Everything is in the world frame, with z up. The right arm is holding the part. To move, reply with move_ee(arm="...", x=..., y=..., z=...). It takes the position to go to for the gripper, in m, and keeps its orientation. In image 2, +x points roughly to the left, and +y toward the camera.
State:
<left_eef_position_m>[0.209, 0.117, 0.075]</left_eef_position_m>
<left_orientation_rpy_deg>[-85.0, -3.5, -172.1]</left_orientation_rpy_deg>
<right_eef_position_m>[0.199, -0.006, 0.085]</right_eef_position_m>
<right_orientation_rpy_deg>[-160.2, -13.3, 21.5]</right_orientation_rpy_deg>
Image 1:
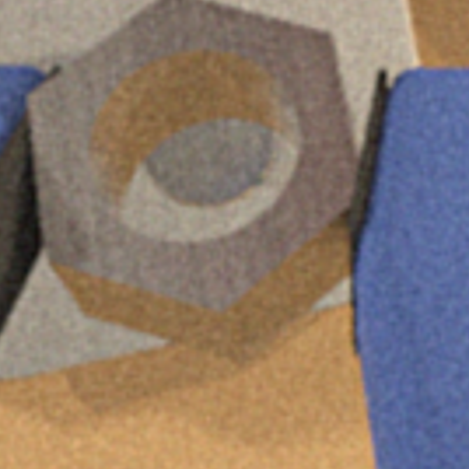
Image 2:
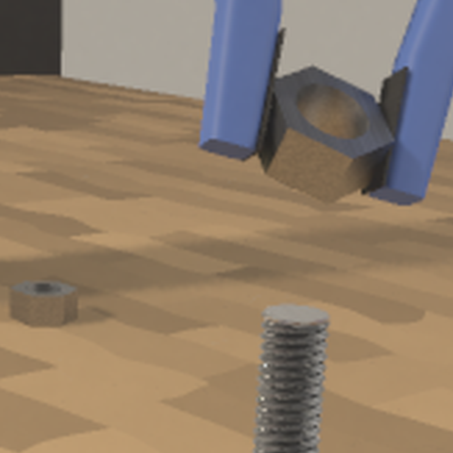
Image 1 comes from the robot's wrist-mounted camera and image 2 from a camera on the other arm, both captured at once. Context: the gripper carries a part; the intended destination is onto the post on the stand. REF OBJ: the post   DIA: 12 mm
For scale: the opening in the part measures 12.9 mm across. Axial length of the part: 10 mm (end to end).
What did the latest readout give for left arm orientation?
[-85.0, -3.5, -172.1]
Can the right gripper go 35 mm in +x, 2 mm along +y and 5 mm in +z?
move_ee(arm="right", x=0.234, y=-0.004, z=0.090)
